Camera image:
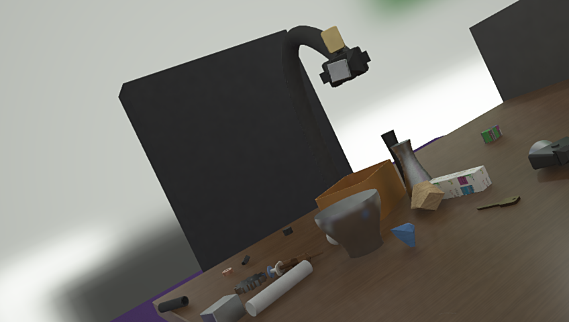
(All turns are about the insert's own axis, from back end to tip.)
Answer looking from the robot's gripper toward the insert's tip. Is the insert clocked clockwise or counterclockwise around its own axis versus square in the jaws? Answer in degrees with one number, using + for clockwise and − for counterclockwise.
-9
